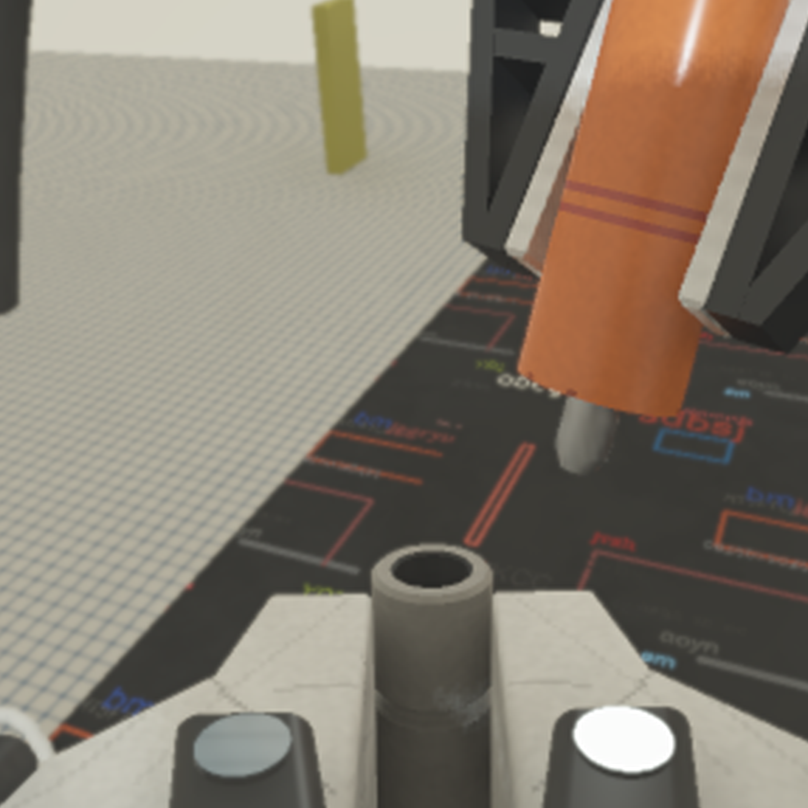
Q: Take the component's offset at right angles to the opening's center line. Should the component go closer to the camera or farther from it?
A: Closer

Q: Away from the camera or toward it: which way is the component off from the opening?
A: away

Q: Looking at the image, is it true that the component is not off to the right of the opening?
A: No

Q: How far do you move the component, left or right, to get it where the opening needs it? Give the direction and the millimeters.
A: 10.8 mm left

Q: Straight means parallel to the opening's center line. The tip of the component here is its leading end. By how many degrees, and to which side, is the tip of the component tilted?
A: 14° to the left

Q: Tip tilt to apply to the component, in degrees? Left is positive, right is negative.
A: -14°

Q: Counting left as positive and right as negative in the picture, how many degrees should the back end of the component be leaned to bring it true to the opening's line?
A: 14°

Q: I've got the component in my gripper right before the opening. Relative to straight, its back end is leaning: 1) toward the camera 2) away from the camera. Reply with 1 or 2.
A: 2
